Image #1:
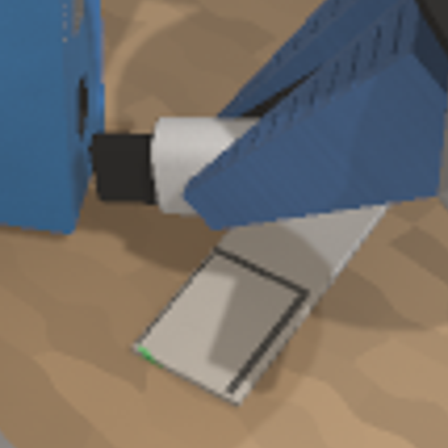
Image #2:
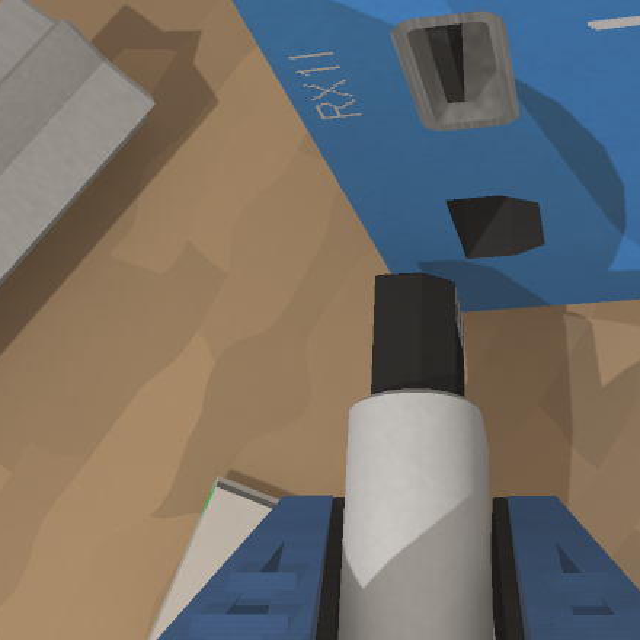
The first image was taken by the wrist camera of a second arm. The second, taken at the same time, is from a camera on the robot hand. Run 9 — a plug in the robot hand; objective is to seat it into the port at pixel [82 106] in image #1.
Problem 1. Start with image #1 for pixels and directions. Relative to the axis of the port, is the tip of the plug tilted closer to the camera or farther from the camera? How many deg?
Farther, 6°
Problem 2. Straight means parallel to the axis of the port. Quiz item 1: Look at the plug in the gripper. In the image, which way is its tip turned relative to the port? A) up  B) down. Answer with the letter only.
B
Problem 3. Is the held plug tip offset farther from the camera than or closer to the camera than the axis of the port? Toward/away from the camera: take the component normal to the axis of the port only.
Closer
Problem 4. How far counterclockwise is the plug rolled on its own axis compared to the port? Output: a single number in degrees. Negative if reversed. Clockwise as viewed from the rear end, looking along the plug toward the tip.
-3
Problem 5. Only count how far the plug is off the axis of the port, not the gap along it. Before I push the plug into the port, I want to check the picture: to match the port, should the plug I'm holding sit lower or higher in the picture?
higher
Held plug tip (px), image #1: x=97, y=162
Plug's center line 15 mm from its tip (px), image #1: x=171, y=166
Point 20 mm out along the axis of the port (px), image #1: x=181, y=119
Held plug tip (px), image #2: x=422, y=304
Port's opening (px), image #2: x=499, y=228
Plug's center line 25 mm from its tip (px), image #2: x=420, y=562
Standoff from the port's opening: 4.8 mm
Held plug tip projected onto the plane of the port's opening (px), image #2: x=421, y=260
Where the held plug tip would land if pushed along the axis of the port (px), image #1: x=73, y=159
